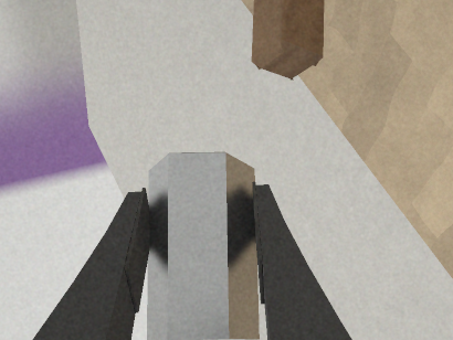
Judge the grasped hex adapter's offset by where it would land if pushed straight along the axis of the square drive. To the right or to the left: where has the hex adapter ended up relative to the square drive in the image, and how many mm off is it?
To the left, 19.1 mm
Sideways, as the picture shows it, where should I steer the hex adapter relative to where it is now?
Further right
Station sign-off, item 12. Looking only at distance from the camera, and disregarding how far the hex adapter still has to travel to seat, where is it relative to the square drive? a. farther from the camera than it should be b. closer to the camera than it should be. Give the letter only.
a
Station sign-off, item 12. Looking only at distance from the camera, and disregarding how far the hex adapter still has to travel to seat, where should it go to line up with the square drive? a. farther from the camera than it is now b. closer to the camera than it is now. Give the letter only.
b
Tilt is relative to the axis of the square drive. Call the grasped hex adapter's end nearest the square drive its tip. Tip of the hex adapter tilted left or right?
Left
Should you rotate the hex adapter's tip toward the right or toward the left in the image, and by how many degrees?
Toward the right, 4°
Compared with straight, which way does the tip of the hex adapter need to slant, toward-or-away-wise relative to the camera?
Toward the camera
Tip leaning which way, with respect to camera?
Away from the camera.
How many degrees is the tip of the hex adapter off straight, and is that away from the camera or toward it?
2°, away from the camera
